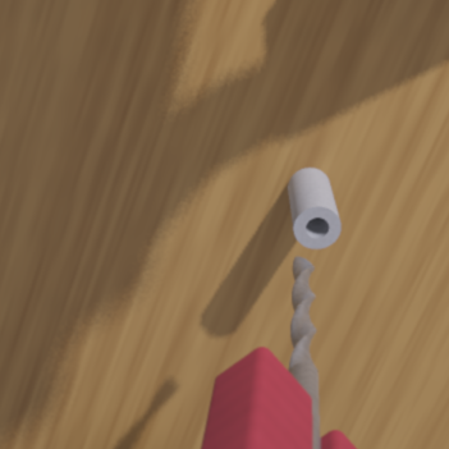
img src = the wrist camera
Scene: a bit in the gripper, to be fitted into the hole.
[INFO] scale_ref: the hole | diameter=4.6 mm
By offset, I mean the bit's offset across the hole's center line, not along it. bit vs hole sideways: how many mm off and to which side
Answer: 3.7 mm, left

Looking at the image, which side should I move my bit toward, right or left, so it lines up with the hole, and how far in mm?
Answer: Right, 3.7 mm

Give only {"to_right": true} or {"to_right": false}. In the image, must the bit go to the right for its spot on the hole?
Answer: {"to_right": true}

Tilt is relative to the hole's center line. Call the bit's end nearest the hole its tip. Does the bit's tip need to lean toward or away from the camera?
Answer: It needs to lean toward the camera.

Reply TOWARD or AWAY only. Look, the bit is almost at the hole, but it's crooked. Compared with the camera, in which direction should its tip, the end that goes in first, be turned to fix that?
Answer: TOWARD

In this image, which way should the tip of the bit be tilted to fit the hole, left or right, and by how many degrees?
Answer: Left, 4 degrees

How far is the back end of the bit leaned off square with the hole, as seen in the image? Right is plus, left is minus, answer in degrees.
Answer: -4°

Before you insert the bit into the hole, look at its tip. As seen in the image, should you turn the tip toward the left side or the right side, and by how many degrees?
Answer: The left side, 4 degrees

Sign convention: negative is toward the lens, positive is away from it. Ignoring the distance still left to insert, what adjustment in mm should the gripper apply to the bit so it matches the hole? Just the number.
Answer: -2.5

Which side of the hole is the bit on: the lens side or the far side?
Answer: the far side
